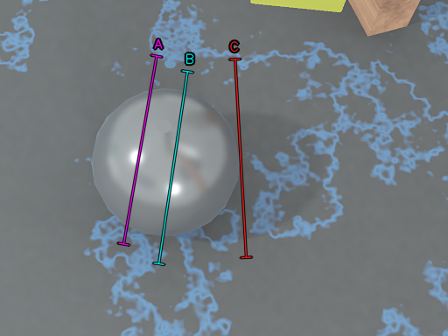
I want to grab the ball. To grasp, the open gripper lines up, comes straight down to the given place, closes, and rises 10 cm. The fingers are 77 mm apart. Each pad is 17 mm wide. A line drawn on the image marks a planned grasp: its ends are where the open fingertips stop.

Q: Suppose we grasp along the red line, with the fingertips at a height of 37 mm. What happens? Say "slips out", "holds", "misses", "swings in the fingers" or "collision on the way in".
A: slips out
